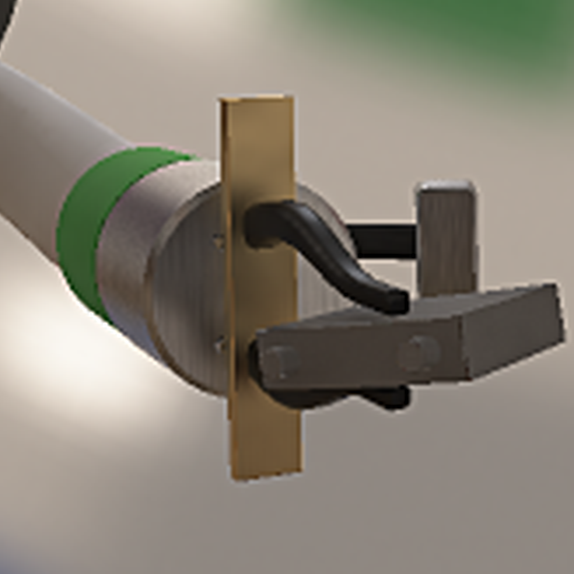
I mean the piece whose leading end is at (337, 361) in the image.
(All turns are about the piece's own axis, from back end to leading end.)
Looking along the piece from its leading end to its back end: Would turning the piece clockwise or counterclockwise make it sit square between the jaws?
Clockwise
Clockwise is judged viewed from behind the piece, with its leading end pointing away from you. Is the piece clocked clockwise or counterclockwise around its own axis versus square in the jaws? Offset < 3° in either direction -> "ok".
Clockwise
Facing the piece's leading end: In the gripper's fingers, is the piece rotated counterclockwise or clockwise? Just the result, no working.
Counterclockwise
